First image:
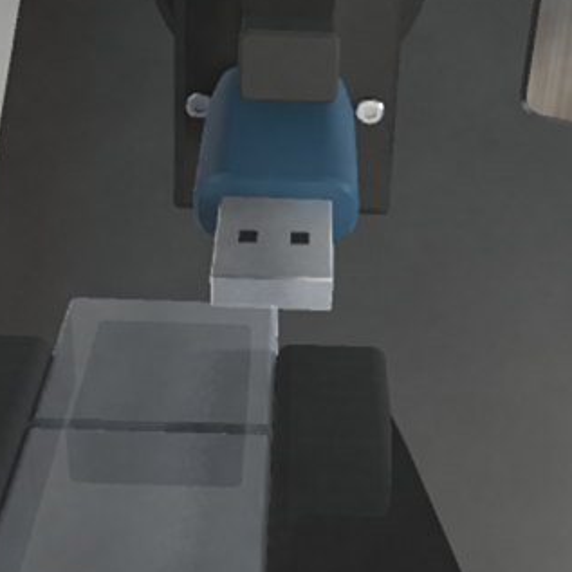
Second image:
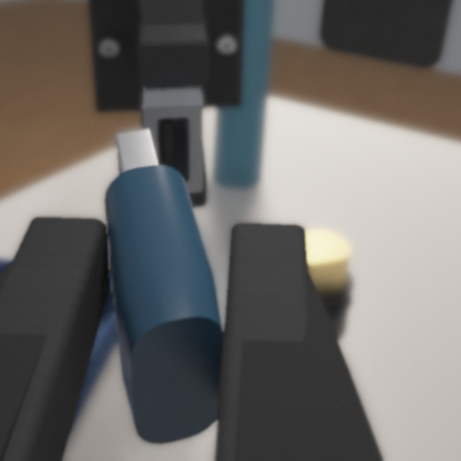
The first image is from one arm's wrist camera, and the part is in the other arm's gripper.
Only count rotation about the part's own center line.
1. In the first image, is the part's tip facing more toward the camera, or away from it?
Toward
